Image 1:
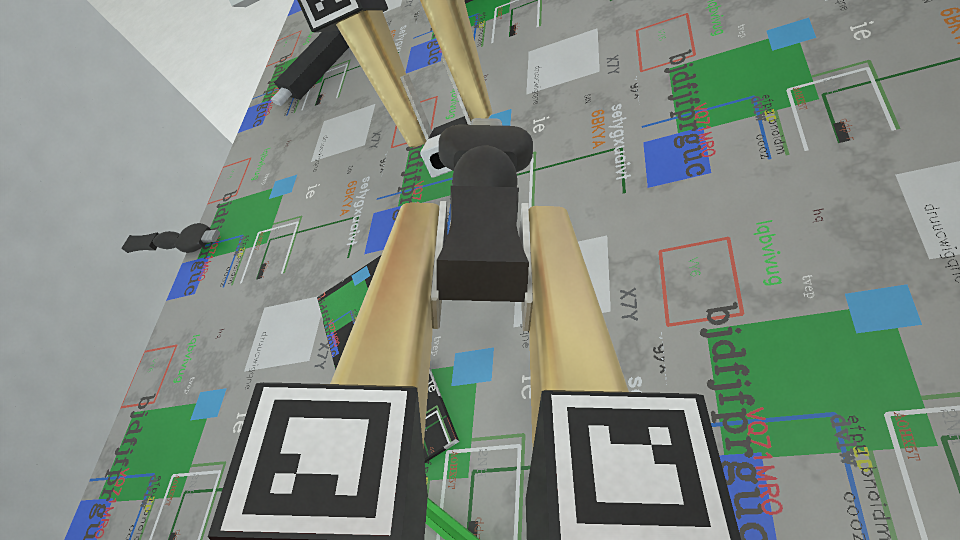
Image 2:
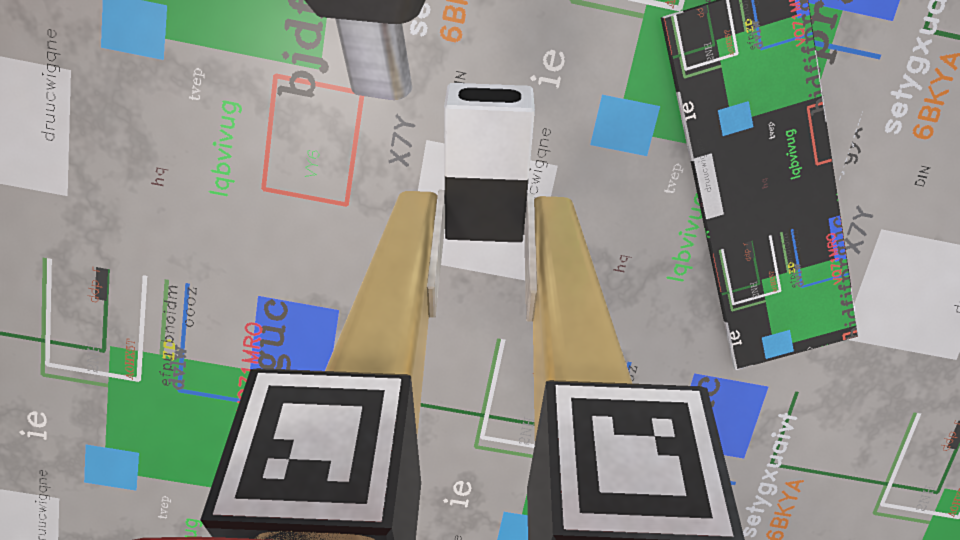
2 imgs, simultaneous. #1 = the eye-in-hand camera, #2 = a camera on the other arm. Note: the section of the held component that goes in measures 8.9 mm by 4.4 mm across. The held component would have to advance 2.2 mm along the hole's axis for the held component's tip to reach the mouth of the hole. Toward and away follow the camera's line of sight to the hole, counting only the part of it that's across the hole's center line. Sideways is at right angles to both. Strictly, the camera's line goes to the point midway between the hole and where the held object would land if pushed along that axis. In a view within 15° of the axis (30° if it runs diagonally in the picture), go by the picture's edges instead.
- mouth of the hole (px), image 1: [445, 158]
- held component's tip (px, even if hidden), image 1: [486, 126]
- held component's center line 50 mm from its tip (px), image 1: [484, 178]
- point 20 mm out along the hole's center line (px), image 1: [434, 183]
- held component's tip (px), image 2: [382, 91]
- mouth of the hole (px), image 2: [489, 95]
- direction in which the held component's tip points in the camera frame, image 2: [0.08, 0.75, 0.65]
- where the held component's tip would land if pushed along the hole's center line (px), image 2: [383, 105]
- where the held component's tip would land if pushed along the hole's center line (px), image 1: [486, 123]
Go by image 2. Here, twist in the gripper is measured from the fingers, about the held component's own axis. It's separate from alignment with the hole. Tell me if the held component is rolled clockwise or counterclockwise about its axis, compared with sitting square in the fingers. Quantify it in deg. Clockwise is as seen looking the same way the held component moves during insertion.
0°
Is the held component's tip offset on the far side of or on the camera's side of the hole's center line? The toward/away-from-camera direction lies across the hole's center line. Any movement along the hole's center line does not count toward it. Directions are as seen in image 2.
camera's side
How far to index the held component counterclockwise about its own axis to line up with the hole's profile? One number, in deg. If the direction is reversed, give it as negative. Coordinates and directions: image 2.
24
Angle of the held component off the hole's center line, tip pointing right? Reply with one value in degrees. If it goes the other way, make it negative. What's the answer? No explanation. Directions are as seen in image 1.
-3
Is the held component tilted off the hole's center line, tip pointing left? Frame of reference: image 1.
yes
